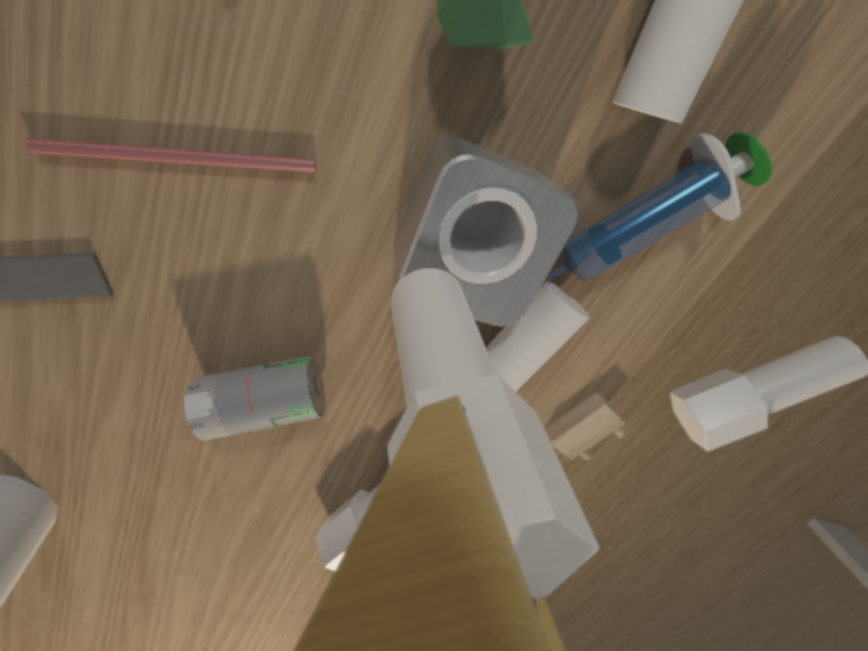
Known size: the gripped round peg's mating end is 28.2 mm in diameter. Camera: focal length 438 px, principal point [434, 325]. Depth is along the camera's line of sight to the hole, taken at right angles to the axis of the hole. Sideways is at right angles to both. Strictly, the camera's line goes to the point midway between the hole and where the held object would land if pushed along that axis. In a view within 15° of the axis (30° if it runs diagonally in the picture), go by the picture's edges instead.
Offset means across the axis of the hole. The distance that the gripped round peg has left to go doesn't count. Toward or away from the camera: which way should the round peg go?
Toward the camera
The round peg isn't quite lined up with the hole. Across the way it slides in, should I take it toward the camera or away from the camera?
toward
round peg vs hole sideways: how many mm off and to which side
31.4 mm, left
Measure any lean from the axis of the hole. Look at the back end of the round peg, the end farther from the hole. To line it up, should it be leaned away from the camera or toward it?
Toward it
